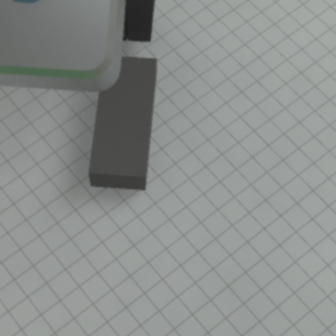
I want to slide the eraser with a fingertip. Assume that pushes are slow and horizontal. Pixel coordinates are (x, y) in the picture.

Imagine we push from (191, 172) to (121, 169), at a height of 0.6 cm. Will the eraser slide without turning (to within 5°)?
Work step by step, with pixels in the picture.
In the picture, it goes mostly left.
The center of mass is at (124, 121).
The push's line passes below the center of mass.
Pushing left, below the center of mass, turns it clockwise.
Answer: No.
